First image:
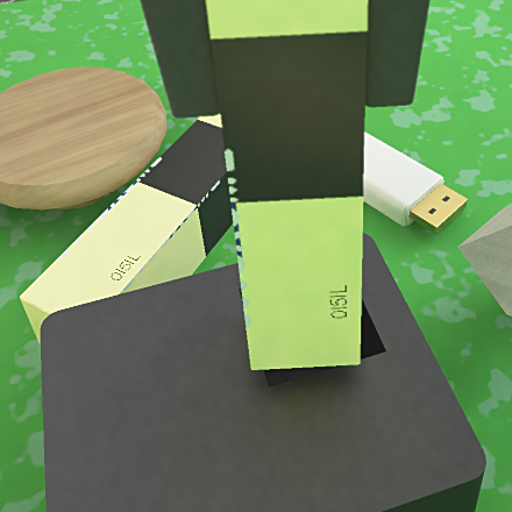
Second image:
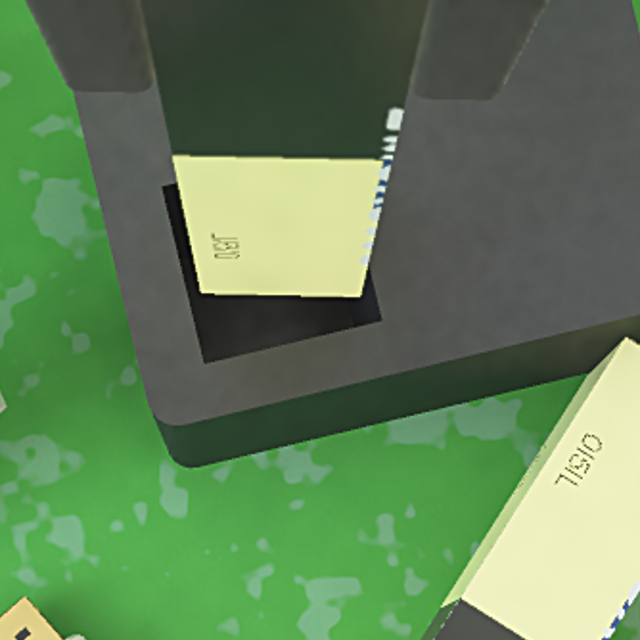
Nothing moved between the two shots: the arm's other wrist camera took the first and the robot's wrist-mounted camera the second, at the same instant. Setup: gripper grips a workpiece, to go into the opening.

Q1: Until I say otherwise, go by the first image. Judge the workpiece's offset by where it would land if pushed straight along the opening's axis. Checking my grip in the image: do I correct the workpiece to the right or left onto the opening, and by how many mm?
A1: Right, 1.2 mm

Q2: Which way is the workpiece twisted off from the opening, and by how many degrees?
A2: Clockwise, 15°

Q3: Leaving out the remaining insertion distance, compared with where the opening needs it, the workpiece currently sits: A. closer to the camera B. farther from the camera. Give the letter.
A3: A

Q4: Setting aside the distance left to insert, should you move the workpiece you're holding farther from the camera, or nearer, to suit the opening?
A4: Farther

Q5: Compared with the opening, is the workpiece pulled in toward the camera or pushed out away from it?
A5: Pulled in

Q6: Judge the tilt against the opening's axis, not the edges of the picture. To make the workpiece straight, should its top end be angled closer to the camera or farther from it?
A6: It should be angled closer to the camera.

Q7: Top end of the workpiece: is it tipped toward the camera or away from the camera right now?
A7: away
